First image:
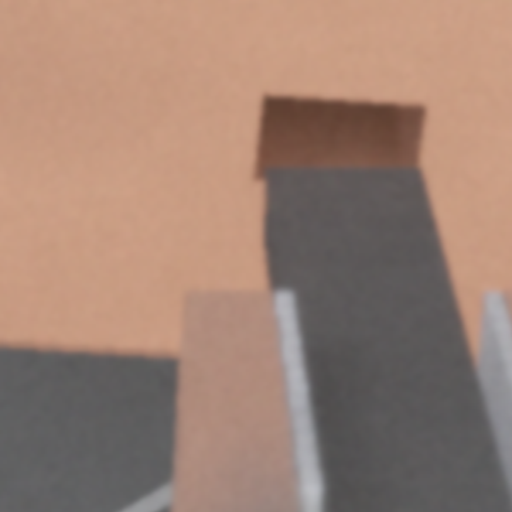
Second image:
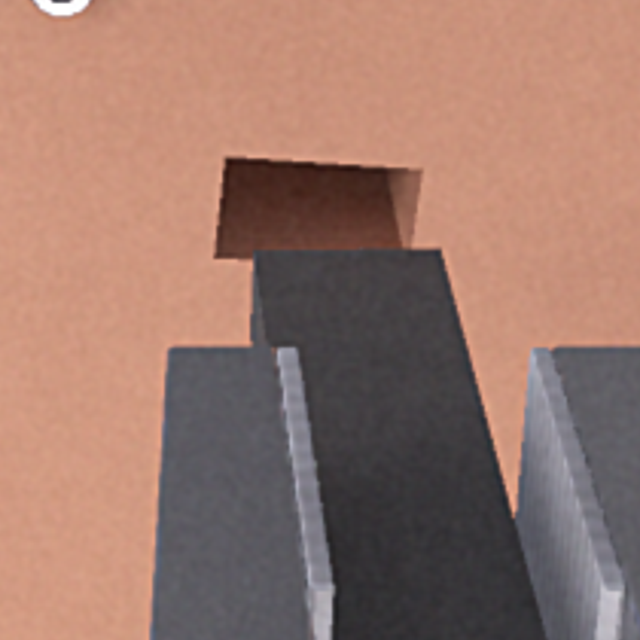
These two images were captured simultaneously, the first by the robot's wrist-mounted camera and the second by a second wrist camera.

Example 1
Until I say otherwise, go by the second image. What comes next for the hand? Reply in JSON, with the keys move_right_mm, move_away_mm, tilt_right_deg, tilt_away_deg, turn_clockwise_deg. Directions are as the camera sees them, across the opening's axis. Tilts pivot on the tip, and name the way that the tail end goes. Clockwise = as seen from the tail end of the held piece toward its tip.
{"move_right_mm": -0.8, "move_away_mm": -0.1, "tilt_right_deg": 0, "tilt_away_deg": 0, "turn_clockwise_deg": 4}
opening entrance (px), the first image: (339, 143)
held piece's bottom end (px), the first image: (341, 204)
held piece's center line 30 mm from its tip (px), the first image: (384, 424)
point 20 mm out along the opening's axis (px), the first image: (366, 266)
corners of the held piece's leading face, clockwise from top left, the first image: (265, 167), (422, 167), (416, 240), (262, 240)
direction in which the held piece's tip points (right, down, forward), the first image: [0.01, -0.48, 0.88]
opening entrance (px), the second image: (317, 214)
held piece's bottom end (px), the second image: (344, 292)
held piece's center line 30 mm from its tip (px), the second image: (401, 577)
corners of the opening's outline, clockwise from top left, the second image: (224, 156), (423, 169), (408, 270), (213, 258)
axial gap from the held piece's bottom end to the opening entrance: 10 mm
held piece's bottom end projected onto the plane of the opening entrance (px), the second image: (330, 214)
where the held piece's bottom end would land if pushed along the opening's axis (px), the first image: (328, 143)
